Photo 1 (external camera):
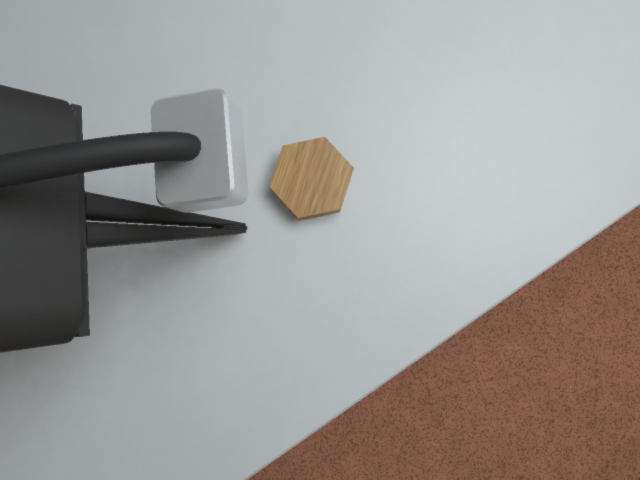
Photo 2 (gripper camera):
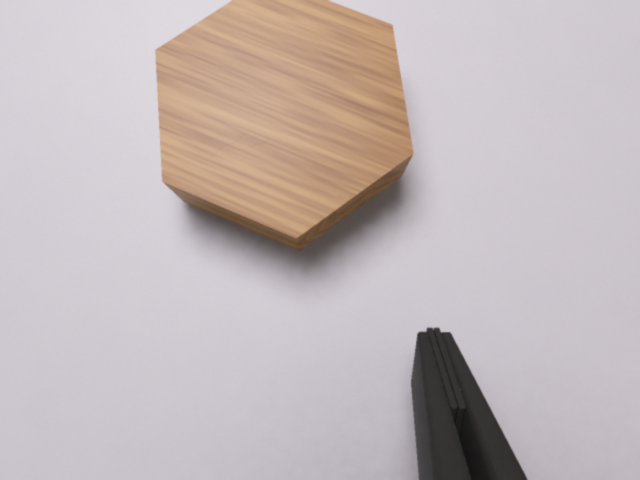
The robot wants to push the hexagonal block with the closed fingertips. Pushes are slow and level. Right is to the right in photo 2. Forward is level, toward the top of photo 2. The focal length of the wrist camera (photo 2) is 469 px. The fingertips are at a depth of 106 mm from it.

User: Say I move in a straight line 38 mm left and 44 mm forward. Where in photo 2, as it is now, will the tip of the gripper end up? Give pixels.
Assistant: (263, 168)

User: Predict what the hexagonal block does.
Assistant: It slides, and turns clockwise by about 20° (seen from above).
